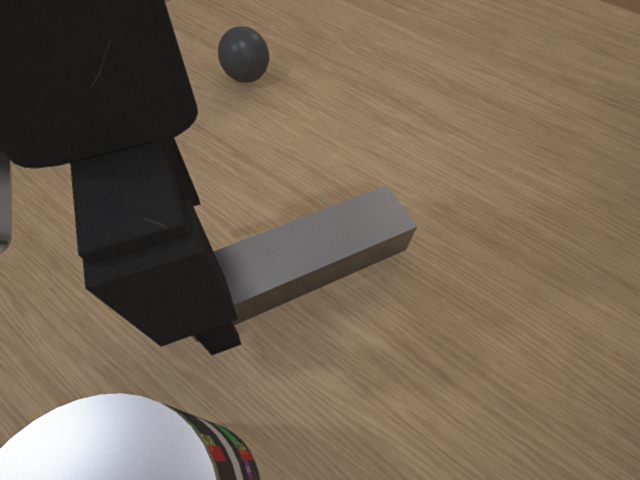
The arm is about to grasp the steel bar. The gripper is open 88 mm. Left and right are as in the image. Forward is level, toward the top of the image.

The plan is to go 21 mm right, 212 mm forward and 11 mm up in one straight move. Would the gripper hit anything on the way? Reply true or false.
false
